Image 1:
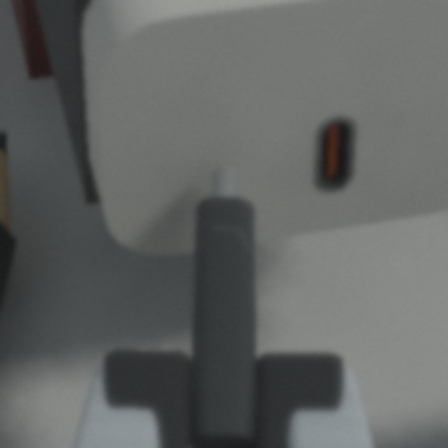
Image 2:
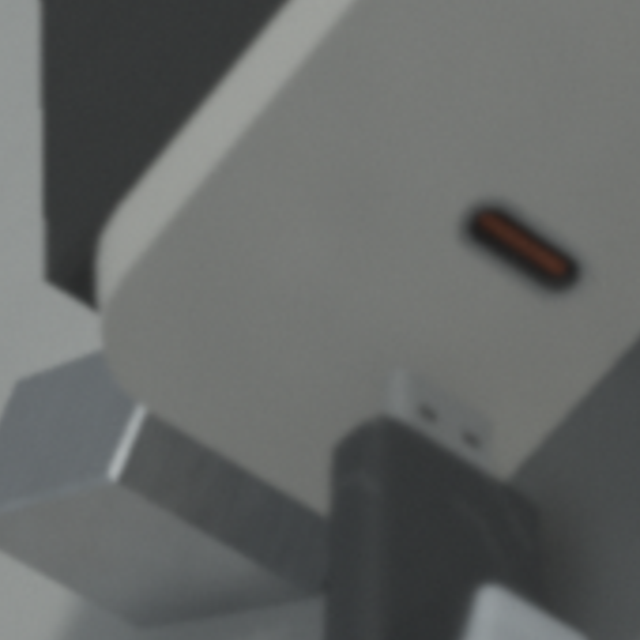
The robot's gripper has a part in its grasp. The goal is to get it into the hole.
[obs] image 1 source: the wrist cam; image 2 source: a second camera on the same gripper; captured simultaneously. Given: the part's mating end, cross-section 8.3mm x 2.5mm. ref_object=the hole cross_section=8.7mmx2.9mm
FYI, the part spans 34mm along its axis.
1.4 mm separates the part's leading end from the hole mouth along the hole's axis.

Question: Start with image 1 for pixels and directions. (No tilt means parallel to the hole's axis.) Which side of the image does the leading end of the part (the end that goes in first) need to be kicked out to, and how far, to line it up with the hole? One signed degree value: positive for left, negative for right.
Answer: 13°
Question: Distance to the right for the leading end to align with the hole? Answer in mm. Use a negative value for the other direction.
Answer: 11.4
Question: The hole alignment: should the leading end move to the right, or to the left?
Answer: right
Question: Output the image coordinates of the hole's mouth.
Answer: (334, 154)
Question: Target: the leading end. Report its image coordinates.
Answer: (225, 195)
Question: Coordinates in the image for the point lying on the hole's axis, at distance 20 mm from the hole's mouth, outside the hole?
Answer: (395, 299)
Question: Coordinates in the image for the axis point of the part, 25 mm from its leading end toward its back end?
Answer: (223, 396)
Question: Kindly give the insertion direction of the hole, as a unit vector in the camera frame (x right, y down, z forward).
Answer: [-0.21, -0.61, 0.76]
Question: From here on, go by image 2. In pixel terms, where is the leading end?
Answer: (437, 401)
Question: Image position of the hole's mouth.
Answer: (525, 250)
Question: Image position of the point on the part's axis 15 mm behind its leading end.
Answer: (436, 575)
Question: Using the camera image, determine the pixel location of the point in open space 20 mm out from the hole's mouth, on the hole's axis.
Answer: (582, 422)
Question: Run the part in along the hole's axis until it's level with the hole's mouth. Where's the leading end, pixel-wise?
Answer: (434, 390)
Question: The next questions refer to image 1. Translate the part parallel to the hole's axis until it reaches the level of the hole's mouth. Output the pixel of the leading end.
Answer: (222, 186)
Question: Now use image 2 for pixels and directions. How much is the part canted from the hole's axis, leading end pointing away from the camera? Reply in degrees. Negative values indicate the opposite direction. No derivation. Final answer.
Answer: -9
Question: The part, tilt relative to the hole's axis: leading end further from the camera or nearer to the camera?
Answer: nearer
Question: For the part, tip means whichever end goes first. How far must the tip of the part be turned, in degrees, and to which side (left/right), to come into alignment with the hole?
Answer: 10 degrees, left
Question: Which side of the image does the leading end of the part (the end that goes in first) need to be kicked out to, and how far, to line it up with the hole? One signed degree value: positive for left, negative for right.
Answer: 10°
